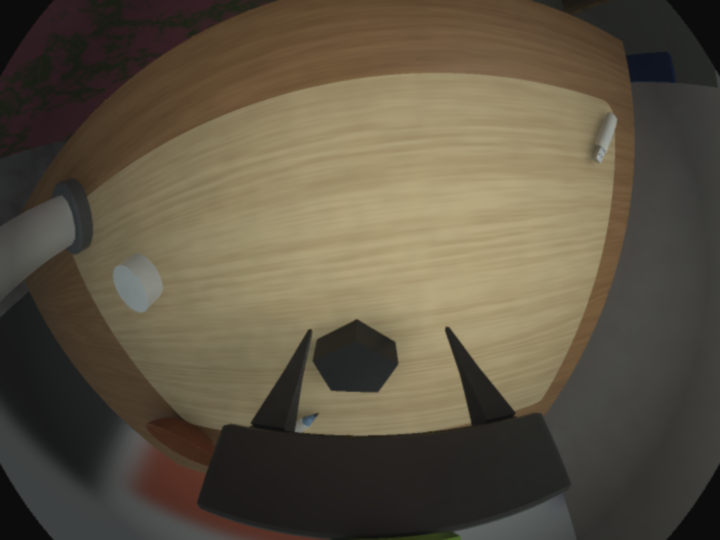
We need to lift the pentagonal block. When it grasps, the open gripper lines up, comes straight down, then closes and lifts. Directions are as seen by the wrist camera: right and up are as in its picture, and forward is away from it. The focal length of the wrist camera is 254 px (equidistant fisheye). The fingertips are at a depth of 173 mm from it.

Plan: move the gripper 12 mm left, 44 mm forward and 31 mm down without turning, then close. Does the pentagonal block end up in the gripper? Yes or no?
Yes
